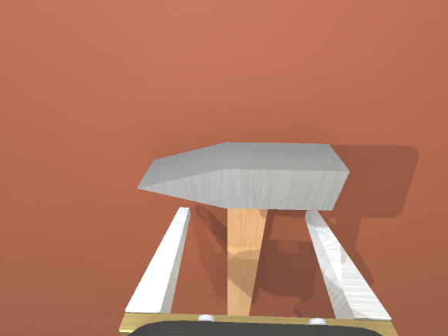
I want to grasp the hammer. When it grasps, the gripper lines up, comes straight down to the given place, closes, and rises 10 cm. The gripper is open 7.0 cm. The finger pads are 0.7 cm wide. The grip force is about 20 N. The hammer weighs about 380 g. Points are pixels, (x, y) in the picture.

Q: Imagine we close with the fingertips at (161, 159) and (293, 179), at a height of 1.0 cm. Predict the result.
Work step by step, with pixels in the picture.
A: Way in: a finger hits the hammer at (302, 193).
Answer: A finger hits the hammer on the way in.
